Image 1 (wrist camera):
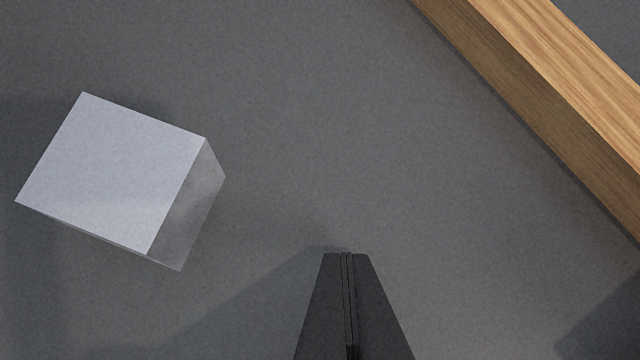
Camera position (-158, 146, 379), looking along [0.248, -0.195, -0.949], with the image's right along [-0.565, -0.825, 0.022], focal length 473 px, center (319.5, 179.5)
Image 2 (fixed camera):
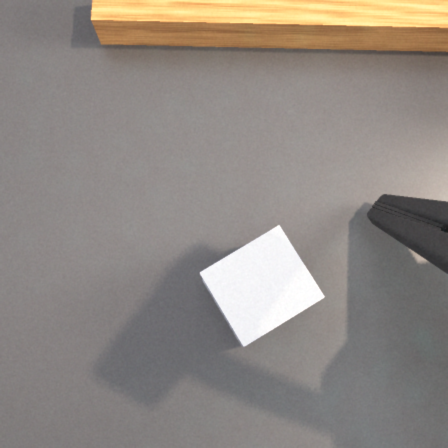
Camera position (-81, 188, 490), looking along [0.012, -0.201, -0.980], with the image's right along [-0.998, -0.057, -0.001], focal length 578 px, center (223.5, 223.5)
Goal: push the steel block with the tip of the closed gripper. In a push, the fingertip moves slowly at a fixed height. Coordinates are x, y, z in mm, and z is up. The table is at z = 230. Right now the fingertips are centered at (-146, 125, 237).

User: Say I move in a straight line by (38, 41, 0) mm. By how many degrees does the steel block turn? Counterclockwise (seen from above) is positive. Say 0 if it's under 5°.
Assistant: -23
